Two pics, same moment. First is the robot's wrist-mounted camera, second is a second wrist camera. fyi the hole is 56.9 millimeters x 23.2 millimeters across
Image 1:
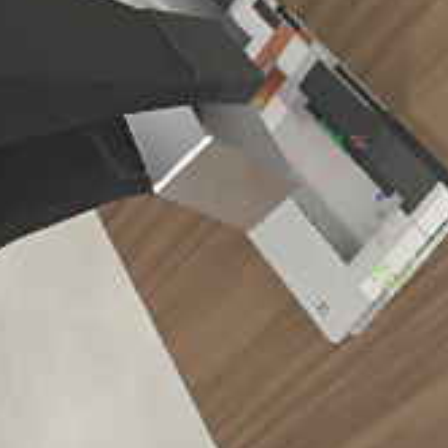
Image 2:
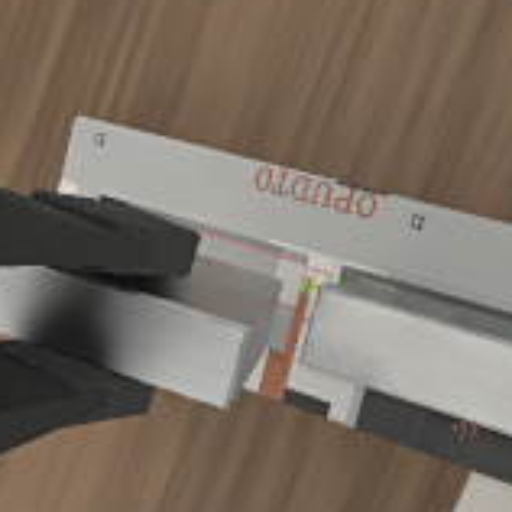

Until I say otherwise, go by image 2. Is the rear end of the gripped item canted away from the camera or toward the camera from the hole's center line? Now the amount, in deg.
toward, 10°
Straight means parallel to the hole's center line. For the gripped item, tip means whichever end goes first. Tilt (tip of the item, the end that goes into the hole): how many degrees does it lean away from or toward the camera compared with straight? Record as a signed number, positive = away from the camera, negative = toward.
10°
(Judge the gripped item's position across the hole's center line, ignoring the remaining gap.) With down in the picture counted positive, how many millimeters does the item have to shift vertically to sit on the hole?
-2.0 mm
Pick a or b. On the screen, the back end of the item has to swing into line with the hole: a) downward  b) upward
b
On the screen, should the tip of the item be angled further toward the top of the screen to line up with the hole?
No
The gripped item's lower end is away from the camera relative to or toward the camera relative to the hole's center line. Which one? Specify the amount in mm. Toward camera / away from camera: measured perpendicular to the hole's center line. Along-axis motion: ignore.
toward, 6.3 mm
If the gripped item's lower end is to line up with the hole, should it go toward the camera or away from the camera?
away
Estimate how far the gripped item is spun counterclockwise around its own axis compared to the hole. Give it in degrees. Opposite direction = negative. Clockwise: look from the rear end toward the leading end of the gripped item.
-4
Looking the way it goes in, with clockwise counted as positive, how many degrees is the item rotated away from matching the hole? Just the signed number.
+4
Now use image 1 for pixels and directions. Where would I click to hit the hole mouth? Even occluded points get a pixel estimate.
x=304, y=156
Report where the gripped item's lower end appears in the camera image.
x=236, y=135
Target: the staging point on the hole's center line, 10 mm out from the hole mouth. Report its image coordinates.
x=282, y=155
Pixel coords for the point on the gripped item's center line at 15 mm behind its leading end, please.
x=196, y=112
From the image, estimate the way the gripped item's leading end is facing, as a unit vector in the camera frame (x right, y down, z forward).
[0.55, 0.37, 0.75]
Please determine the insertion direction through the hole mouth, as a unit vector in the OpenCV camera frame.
[0.55, 0.07, 0.83]
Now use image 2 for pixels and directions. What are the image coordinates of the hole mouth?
x=186, y=270
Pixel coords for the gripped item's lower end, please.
x=160, y=279
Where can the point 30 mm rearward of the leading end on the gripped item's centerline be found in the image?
x=106, y=323
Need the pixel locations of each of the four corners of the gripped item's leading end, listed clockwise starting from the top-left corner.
x=59, y=212, x=280, y=282, x=261, y=347, x=47, y=277
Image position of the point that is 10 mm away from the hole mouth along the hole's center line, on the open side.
x=165, y=270
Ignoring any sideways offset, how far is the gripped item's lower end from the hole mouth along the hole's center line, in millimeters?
23.4 mm
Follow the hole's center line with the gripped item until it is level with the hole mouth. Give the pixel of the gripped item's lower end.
x=210, y=279
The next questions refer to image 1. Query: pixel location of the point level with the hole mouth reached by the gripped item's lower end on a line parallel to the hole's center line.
x=290, y=138
